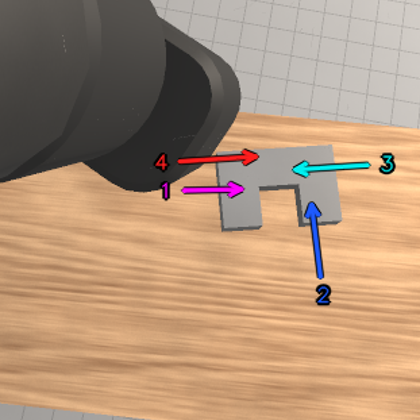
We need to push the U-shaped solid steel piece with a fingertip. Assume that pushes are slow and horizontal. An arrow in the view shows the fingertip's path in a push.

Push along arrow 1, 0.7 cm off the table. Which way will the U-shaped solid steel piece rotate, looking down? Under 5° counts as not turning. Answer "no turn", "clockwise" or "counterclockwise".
no turn
